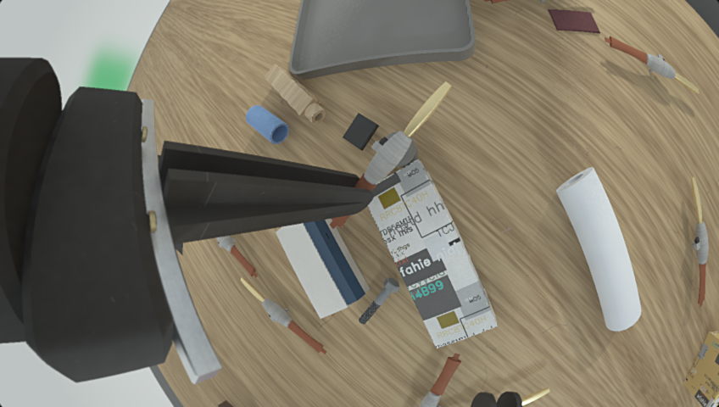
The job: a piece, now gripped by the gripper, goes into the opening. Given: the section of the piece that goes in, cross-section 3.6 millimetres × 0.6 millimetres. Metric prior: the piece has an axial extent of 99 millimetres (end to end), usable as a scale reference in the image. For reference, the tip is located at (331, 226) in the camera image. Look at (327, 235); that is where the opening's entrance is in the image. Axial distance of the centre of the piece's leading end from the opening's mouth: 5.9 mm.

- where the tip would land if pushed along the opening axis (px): (324, 231)
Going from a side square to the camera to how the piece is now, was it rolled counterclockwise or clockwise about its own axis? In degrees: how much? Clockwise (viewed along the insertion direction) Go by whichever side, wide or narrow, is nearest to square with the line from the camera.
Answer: Hard to tell from this view: somewhere between 32.0° clockwise and 44.0° counterclockwise. I'd look again from closer, or from another side.
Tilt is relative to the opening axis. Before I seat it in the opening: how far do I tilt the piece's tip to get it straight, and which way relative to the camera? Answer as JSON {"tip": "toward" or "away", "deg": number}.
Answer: {"tip": "toward", "deg": 6.2}
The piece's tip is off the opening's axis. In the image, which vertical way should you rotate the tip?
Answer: Up
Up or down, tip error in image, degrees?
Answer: Down 14.1°
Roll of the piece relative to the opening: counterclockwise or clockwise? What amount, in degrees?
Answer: Unclear from this view: probably between 50.0° clockwise and 26.0° counterclockwise. I'd look again from closer, or from another side.
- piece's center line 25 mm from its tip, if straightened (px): (365, 204)
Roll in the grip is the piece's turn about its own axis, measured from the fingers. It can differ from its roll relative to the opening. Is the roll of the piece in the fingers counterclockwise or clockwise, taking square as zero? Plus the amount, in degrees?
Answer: Hard to tell from this view: probably between 23.0° clockwise and 53.0° counterclockwise. I'd look again from closer, or from another side.
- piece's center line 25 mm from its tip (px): (356, 196)
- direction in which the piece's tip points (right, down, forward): [-0.58, 0.69, 0.43]
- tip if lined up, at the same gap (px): (334, 231)
